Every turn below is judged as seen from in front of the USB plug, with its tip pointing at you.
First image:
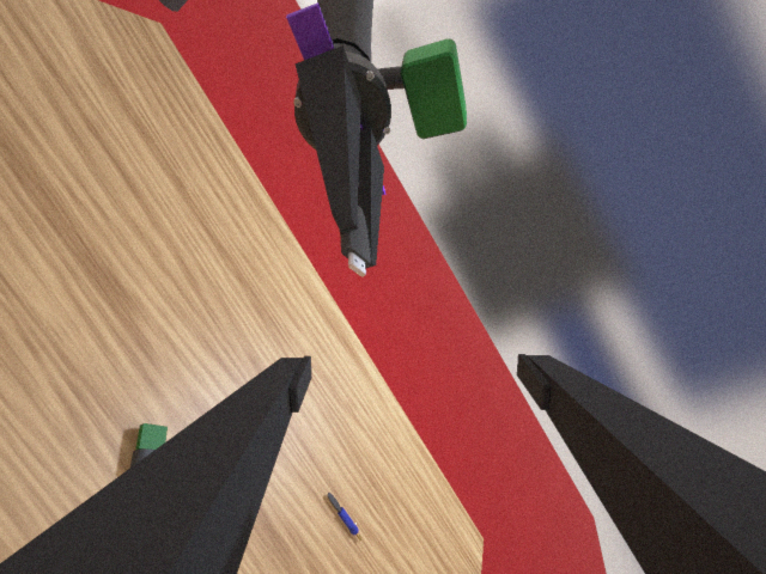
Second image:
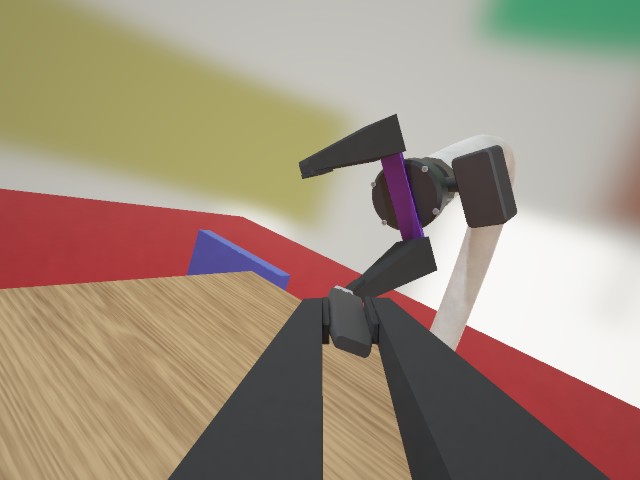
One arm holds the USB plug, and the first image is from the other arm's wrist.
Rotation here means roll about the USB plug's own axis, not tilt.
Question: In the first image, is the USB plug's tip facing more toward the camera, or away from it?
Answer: toward
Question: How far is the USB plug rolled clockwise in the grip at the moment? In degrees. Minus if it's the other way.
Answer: -23
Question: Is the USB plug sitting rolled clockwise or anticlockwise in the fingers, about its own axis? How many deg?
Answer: anticlockwise, 23°
